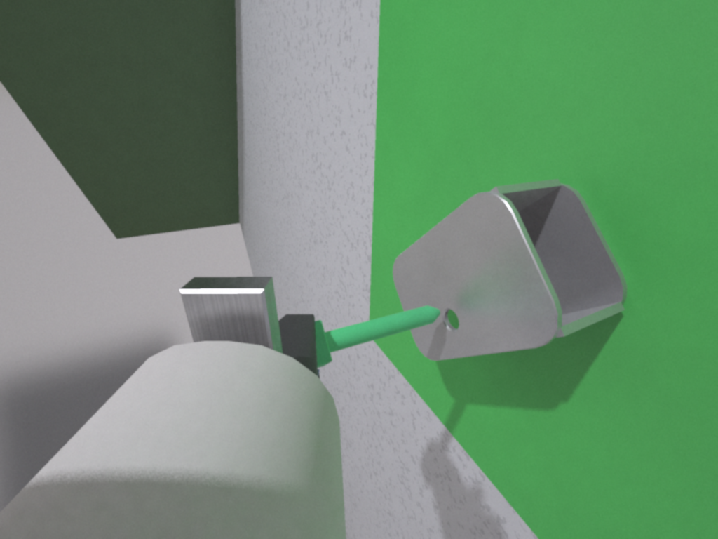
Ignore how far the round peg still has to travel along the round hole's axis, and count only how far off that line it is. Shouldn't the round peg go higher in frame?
No

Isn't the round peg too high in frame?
Yes

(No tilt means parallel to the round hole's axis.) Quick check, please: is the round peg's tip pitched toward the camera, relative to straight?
Yes

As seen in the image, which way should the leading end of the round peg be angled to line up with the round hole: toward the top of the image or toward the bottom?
top

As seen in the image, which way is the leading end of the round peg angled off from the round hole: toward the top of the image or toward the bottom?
bottom

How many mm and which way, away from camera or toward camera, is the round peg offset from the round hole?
2.0 mm toward the camera.

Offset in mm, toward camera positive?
2.0 mm

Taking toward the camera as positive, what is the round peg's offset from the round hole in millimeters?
2.0 mm
